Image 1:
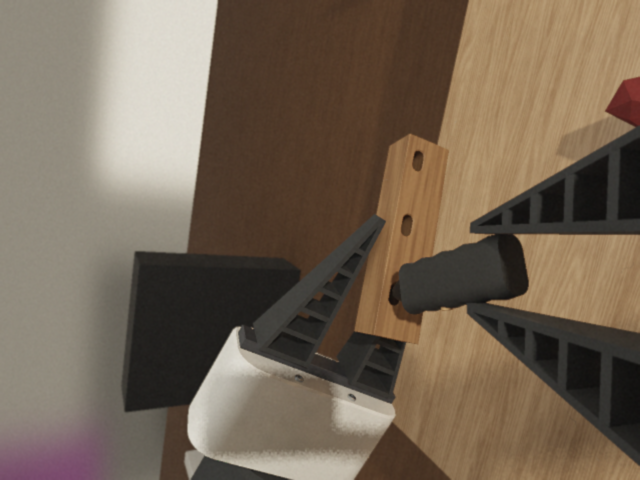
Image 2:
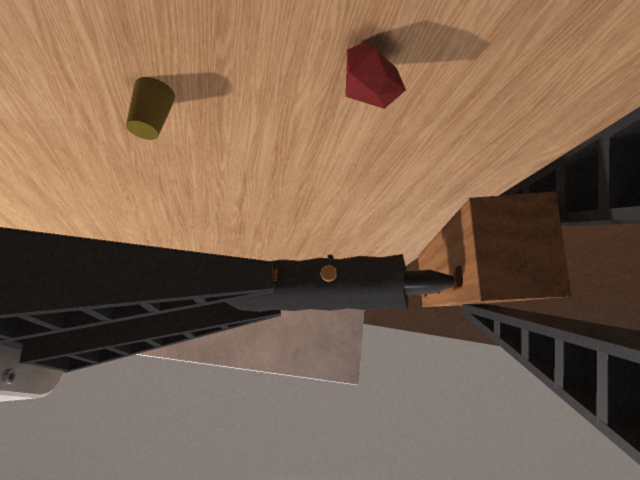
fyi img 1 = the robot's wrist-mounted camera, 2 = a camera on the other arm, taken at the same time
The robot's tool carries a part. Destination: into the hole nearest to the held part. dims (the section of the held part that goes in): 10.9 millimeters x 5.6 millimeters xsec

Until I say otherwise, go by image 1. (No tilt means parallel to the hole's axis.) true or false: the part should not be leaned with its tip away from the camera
false

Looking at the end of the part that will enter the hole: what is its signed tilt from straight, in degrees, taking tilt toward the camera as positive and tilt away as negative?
4°

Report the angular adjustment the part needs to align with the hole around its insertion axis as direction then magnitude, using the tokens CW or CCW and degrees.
CW 13

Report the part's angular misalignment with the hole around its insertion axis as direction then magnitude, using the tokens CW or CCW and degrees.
CCW 13

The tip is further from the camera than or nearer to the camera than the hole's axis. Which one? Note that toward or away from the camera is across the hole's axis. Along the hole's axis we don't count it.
nearer

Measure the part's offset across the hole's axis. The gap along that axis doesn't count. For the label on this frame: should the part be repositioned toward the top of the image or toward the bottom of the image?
Bottom

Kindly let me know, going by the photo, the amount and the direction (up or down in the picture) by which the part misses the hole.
Up, 1 mm

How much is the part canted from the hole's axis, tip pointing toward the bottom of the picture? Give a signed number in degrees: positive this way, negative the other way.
8

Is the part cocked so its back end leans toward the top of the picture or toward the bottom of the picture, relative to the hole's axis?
up

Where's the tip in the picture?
[394, 292]

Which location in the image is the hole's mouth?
[395, 294]

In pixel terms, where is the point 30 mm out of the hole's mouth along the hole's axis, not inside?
[433, 294]

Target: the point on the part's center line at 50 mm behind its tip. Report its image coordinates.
[470, 274]

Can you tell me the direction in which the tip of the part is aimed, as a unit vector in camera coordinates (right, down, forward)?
[-0.43, 0.25, 0.87]

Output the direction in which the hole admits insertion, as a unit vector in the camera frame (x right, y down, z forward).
[-0.37, 0.11, 0.92]

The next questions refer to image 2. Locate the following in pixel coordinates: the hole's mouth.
[457, 276]

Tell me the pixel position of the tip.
[453, 281]

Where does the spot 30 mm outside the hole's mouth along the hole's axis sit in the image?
[354, 281]

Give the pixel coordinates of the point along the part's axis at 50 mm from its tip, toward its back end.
[290, 286]

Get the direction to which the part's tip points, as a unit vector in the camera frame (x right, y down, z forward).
[0.97, -0.05, -0.25]

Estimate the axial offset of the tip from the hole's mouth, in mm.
1 mm

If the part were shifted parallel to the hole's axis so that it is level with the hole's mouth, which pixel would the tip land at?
[458, 281]

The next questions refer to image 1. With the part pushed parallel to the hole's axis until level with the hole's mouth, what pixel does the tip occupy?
[393, 292]

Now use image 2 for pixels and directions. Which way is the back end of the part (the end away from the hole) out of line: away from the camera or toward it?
Away from the camera

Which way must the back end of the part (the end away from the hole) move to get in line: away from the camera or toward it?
Toward it
